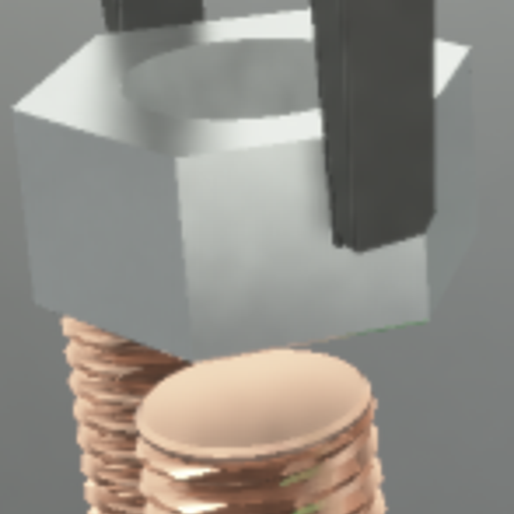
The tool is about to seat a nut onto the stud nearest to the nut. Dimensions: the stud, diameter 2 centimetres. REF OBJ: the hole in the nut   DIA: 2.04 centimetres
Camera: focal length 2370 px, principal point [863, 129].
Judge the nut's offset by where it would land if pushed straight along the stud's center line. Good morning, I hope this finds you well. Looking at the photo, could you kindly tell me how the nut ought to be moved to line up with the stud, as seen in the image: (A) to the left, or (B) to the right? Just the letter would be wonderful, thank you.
A
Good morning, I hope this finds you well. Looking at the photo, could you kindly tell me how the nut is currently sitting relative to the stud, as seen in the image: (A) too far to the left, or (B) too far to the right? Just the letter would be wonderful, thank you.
B
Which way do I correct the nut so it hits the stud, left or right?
left
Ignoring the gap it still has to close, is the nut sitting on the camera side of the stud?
No
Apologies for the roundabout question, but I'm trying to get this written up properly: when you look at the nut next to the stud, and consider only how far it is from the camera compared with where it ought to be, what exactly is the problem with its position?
It's too far from the camera
